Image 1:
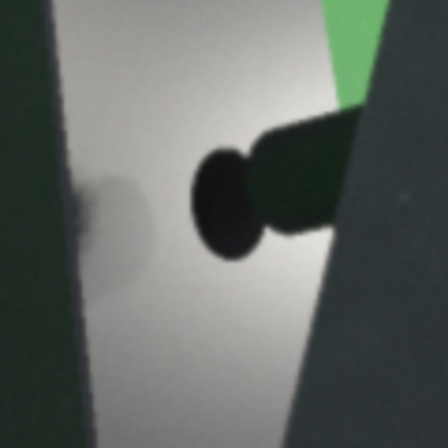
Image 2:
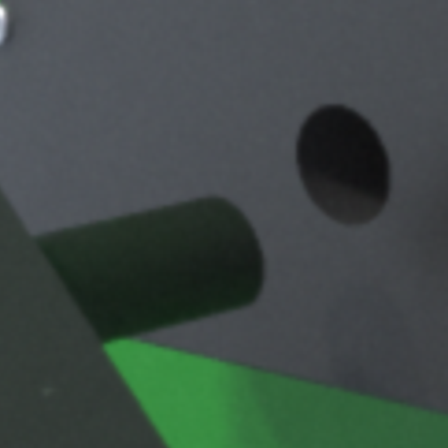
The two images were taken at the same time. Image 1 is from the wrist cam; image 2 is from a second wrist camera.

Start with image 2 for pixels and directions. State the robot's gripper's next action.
Swing the held dowel's back end 3.1° up in the image and 3.2° toward the camera, pivoting on its tip. Move the held dowel 0.0057 m up in the image and 0.0023 m toward the camera. Then push it straight in.
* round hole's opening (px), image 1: (230, 203)
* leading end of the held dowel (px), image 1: (284, 181)
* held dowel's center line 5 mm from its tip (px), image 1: (320, 172)
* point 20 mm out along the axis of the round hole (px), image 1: (379, 178)
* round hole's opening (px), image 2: (342, 164)
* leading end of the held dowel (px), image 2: (224, 251)
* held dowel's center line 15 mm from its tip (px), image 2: (83, 285)
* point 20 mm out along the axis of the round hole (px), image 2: (170, 189)
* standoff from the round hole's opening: 0.0137 m
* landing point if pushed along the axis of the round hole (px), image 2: (340, 232)
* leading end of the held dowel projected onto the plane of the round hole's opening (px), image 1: (184, 198)
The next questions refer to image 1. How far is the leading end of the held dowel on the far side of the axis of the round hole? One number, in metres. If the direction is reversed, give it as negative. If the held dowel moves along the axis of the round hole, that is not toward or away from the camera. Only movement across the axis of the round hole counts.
-0.0060
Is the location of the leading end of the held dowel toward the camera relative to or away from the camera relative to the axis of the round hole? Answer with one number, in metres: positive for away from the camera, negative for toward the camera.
-0.0060
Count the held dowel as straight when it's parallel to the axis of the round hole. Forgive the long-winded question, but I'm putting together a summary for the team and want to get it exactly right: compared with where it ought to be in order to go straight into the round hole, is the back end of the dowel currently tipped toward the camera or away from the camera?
Toward
